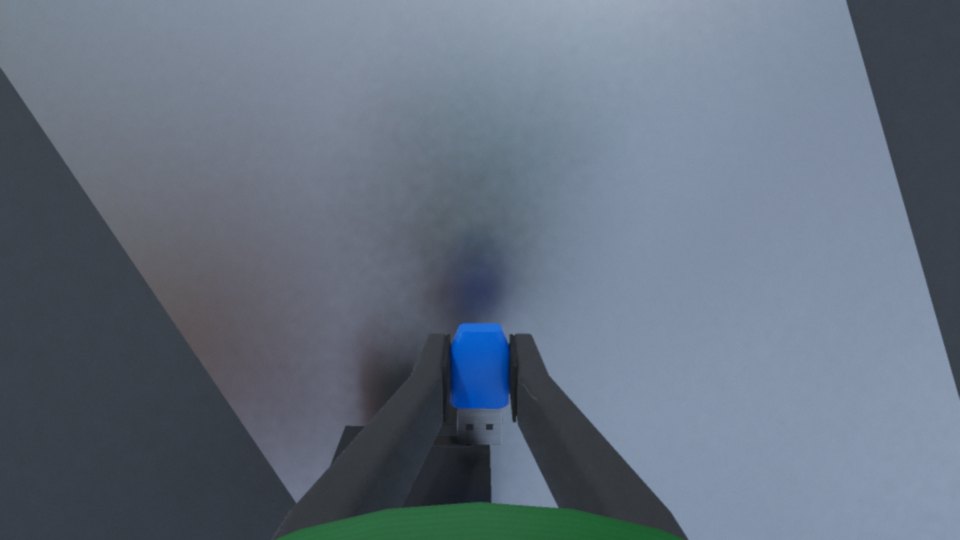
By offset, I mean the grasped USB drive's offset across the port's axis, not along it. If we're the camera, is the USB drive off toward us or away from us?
toward us
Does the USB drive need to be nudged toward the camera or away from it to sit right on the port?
Away from it
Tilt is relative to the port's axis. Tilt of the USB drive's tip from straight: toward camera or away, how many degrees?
Away, 2.1°
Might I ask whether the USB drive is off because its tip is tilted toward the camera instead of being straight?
No
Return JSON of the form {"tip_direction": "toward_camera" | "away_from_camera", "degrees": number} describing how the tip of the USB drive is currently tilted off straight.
{"tip_direction": "away_from_camera", "degrees": 2.1}
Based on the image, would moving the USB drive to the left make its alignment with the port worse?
No
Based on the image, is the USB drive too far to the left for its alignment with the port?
No
